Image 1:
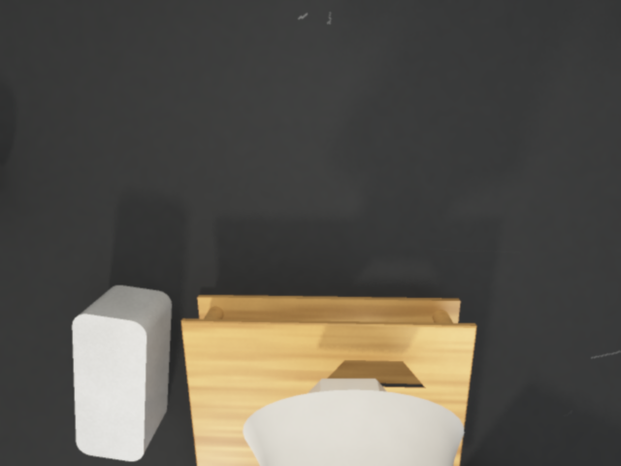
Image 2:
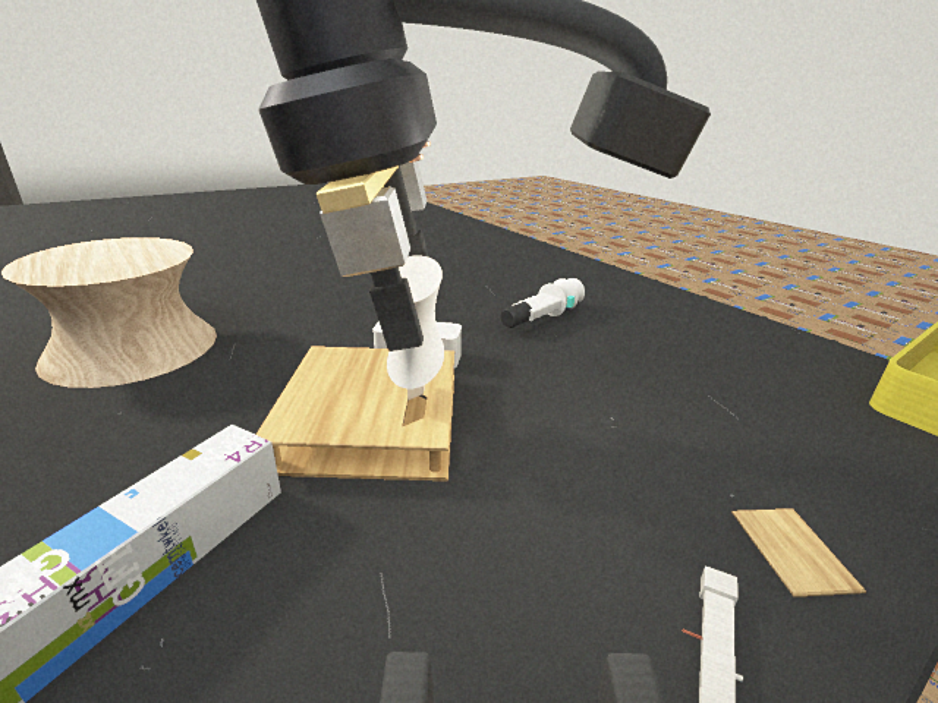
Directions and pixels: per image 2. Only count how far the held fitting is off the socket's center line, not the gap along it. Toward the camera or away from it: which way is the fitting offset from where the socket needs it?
Away
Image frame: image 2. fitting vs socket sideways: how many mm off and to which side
1.1 mm, right
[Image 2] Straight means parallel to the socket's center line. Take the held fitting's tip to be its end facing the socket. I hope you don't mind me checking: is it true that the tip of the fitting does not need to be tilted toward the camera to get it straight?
No
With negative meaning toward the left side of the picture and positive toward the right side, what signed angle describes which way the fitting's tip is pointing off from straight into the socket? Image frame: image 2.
+2.2°
